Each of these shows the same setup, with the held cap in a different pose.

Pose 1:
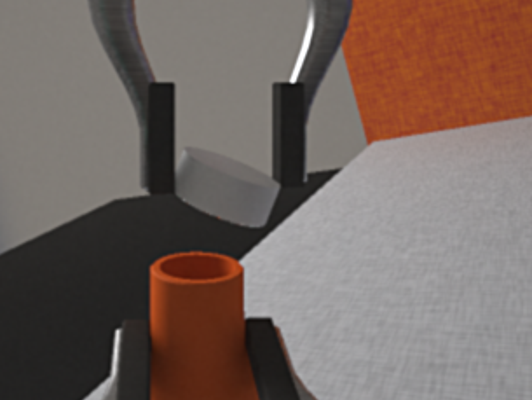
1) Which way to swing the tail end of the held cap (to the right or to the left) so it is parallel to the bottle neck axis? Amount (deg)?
Left, 21°
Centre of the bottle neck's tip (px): (197, 266)

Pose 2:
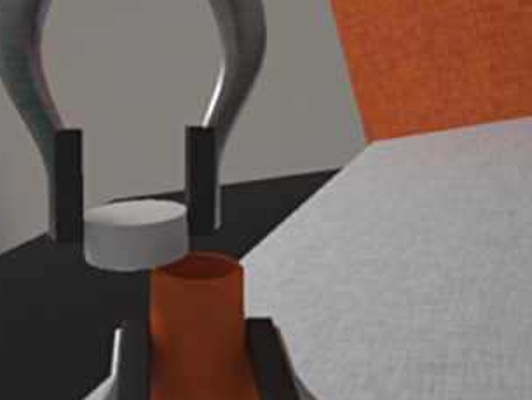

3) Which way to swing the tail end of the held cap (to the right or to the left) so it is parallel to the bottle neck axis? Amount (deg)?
Right, 3°
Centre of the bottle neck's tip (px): (197, 266)

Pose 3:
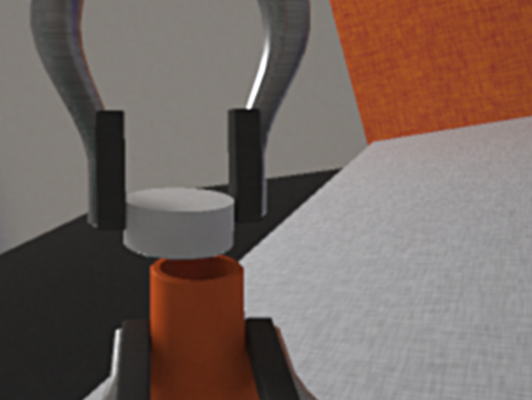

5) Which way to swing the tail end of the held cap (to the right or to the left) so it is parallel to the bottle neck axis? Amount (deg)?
Left, 1°
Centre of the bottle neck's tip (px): (197, 266)

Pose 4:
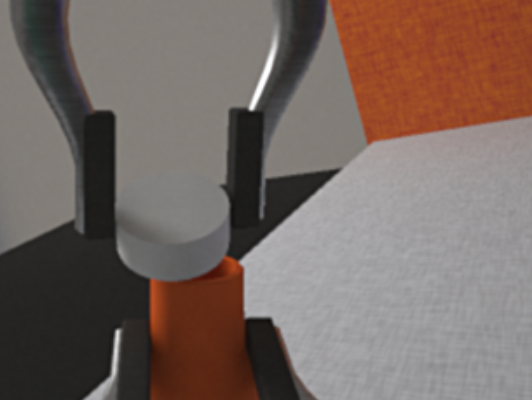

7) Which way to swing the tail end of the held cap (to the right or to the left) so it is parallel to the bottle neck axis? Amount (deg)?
Right, 2°
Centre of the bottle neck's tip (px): (197, 266)
